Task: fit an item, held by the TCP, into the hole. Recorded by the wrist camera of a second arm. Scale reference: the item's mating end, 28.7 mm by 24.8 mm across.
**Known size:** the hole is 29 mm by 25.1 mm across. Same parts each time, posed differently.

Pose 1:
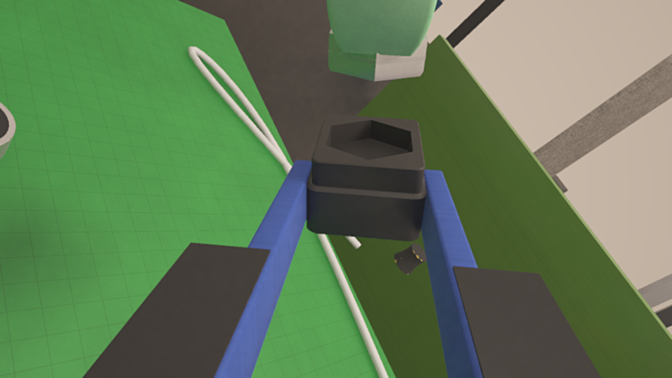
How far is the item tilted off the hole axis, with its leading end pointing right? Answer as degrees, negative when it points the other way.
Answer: 0
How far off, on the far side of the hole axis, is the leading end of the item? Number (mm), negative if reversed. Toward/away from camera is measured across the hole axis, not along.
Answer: 0
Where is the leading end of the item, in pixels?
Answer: (375, 66)
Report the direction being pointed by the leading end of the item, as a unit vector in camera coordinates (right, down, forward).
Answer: [-0.03, 0.86, 0.52]

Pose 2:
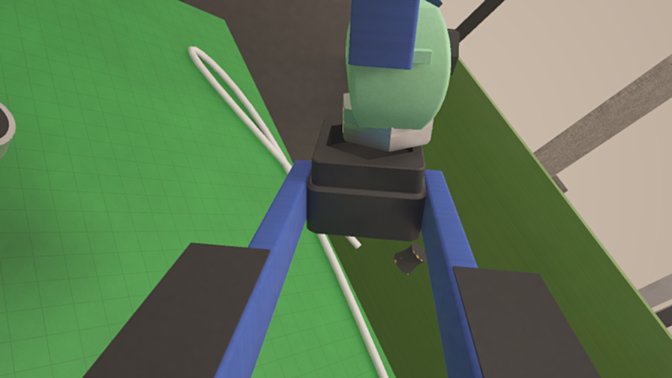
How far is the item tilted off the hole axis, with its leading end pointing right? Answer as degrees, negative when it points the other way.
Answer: 0
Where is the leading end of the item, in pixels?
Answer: (383, 133)
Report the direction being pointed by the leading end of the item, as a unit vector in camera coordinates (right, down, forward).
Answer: [-0.04, 0.88, 0.47]

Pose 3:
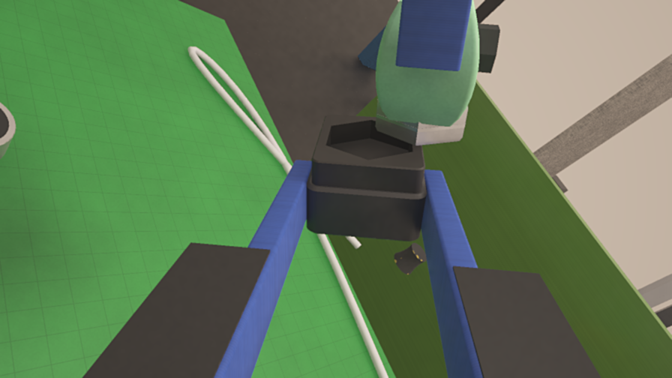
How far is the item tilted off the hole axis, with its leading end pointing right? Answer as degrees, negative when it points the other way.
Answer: 0
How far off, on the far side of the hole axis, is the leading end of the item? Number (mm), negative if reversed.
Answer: 4
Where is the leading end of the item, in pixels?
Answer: (419, 126)
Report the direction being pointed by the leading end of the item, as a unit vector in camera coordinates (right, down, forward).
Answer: [-0.03, 0.85, 0.52]

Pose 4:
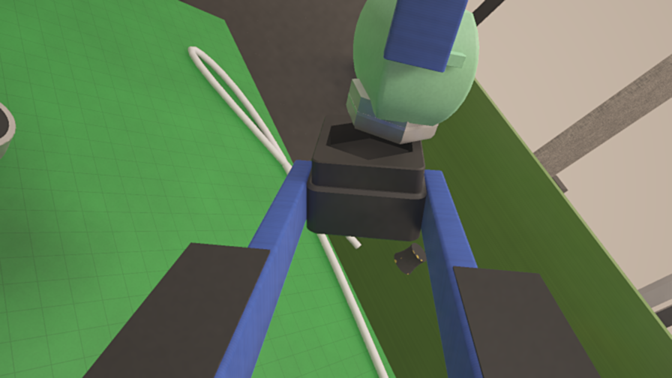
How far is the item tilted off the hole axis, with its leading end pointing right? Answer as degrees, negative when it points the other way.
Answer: -10
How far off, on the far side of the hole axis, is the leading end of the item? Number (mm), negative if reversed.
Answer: 5
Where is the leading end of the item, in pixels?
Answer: (388, 123)
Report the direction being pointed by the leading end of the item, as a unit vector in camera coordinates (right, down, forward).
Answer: [-0.20, 0.83, 0.51]
